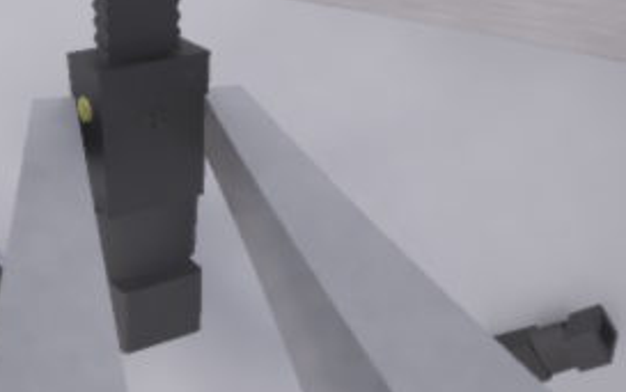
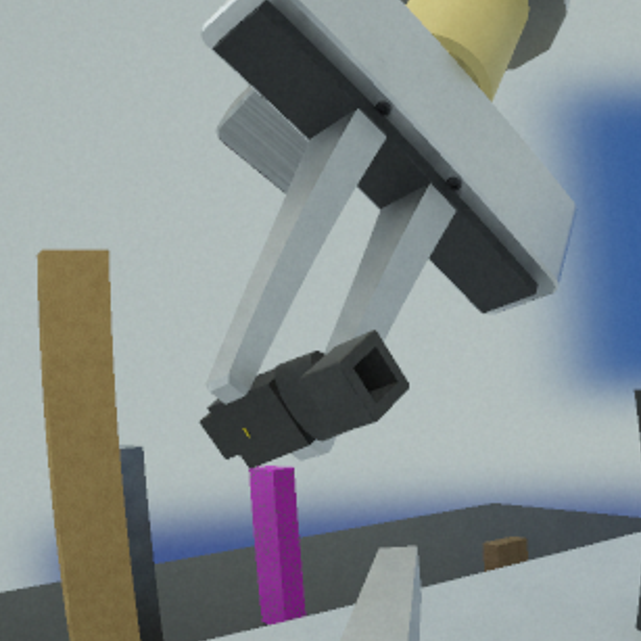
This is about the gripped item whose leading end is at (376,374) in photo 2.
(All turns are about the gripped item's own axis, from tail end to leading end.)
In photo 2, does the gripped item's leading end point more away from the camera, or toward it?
toward
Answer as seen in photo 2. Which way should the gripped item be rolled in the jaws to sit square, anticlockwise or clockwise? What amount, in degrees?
21° anticlockwise
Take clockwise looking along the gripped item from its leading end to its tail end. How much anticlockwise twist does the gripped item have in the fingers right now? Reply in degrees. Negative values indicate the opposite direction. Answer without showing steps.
-21
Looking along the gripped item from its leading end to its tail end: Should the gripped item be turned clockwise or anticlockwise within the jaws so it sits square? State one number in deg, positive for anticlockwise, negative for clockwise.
+21
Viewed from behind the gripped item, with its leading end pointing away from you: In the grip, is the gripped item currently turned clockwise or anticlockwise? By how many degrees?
21° anticlockwise
